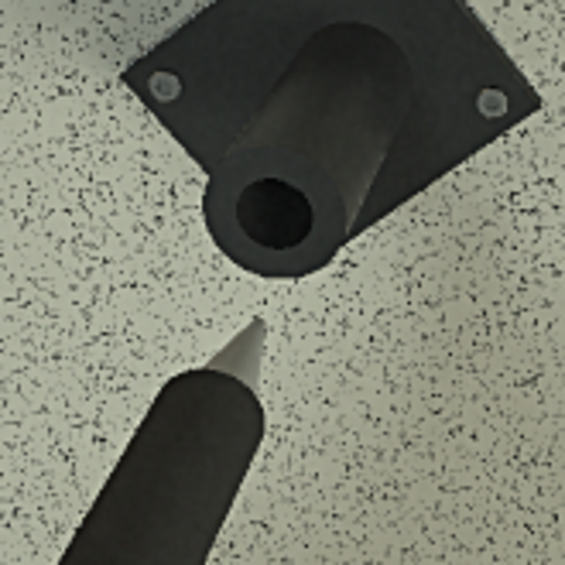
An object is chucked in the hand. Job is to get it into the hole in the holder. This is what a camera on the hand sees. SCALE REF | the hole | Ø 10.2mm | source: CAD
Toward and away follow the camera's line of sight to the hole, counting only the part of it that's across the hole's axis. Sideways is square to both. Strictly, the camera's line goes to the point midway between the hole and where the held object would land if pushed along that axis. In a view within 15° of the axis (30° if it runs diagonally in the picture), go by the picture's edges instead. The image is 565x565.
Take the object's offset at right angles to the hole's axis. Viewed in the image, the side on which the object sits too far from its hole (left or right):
Right
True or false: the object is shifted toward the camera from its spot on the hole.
True
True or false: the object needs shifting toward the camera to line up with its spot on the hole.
False
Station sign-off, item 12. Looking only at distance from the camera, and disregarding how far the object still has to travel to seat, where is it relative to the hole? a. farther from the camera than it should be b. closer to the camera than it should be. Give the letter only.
b
